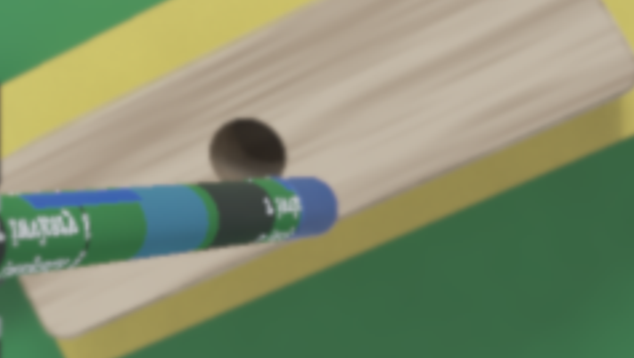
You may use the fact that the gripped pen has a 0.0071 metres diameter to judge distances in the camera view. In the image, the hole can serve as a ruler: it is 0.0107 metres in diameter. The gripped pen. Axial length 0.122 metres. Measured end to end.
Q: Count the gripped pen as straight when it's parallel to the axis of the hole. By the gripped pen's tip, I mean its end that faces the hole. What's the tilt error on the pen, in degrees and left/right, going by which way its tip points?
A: 17° right
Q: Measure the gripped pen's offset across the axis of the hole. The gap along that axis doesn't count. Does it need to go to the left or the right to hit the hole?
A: left
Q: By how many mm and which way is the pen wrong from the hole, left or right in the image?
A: 11.1 mm right
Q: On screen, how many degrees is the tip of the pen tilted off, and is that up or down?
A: 7°, down
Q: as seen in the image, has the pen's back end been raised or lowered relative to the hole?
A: it's been raised.
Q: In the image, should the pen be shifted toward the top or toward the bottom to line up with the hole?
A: Toward the top
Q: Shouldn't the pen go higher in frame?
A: Yes
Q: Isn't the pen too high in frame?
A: No
